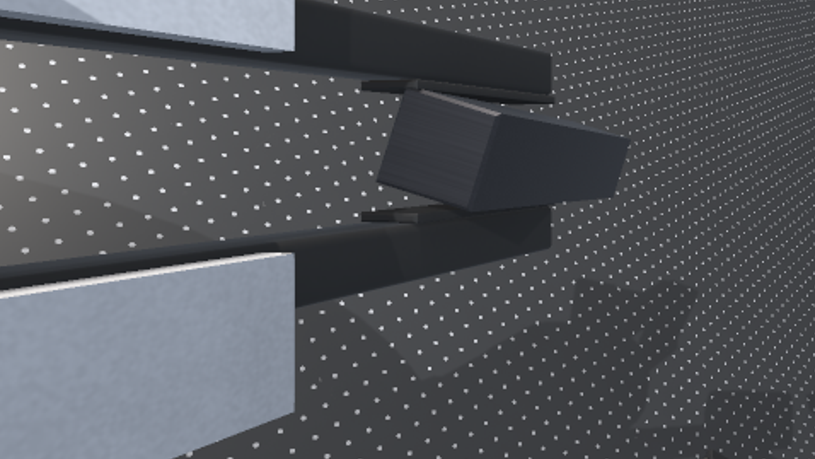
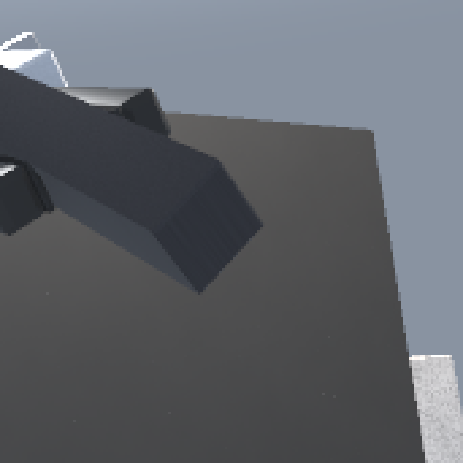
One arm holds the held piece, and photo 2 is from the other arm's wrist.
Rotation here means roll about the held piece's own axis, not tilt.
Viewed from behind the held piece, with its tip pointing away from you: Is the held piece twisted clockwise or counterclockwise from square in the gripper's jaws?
clockwise
